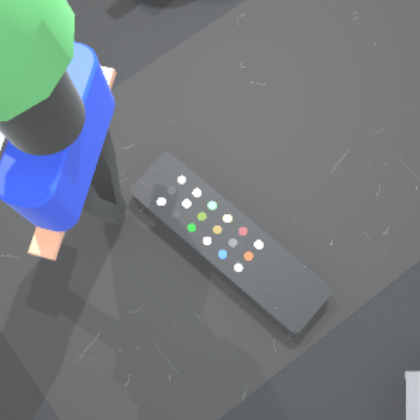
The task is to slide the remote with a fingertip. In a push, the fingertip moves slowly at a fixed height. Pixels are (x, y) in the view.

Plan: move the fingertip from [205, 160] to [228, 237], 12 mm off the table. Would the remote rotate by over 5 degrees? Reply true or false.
true
